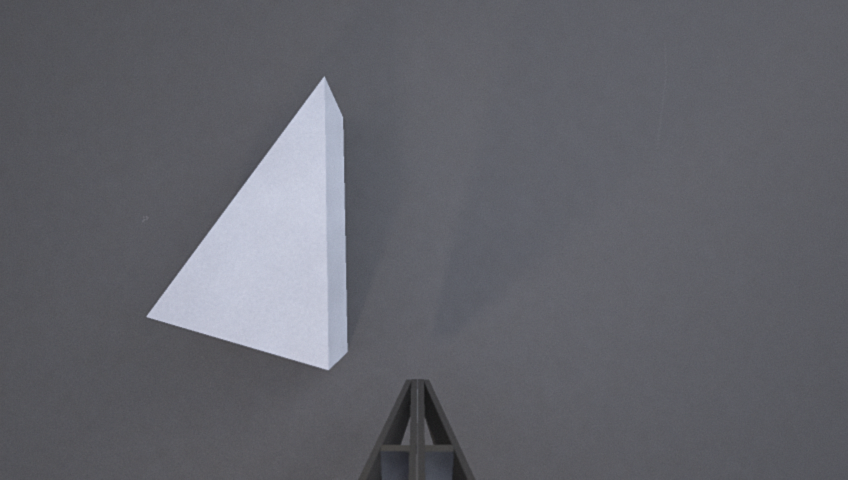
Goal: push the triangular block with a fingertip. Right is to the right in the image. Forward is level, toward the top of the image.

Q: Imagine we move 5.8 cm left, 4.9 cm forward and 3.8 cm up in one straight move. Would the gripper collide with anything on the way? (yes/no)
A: yes

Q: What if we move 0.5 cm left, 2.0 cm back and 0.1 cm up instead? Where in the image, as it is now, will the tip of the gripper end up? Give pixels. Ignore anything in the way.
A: [398, 473]

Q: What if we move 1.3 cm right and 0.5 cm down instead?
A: [464, 390]

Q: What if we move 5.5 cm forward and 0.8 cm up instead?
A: [417, 188]
